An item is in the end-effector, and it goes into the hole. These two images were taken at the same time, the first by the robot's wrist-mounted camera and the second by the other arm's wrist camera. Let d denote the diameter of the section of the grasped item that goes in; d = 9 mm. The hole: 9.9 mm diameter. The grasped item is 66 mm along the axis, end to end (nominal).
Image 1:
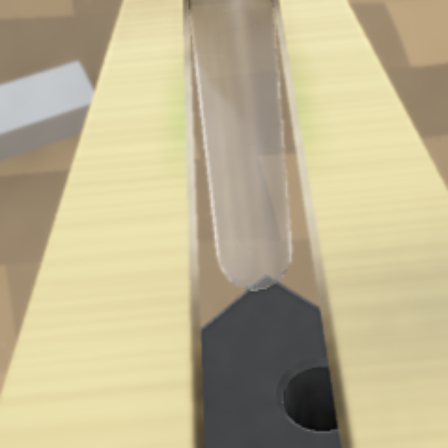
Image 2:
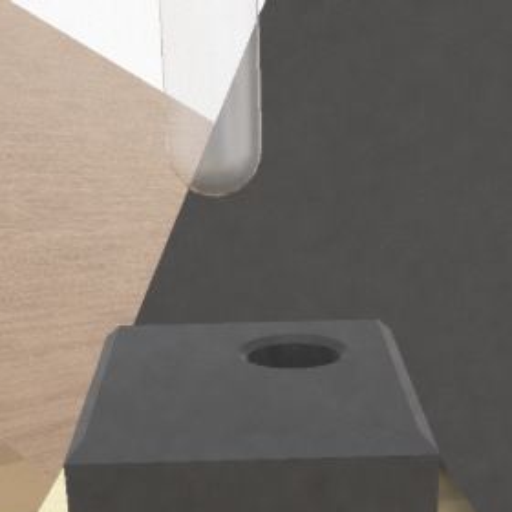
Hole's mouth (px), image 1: (322,393)

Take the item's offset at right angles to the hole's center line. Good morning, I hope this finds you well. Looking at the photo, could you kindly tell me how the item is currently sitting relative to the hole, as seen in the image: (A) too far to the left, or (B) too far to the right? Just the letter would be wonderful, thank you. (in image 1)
A

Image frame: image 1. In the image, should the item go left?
No
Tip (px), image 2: (215,194)
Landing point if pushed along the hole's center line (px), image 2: (222,359)
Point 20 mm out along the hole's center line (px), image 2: (291,151)
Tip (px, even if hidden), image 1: (257,278)

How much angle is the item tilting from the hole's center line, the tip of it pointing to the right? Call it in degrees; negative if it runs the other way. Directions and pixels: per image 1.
0

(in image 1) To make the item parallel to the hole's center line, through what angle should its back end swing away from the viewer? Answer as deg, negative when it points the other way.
0

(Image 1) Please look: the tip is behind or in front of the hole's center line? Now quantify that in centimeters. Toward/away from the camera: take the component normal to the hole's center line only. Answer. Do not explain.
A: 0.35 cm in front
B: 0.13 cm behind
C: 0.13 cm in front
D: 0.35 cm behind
D

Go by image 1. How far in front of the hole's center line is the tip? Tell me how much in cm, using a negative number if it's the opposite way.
-0.35
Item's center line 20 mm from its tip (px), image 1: (244,146)
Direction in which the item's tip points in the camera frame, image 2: [0.01, 0.91, 0.42]
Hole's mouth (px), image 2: (293,350)
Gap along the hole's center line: 1.65 cm
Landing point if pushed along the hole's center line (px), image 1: (266,375)
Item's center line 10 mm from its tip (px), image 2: (211,84)

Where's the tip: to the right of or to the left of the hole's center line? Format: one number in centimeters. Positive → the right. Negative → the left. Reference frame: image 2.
-0.73

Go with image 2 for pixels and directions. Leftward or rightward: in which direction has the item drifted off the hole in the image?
Leftward
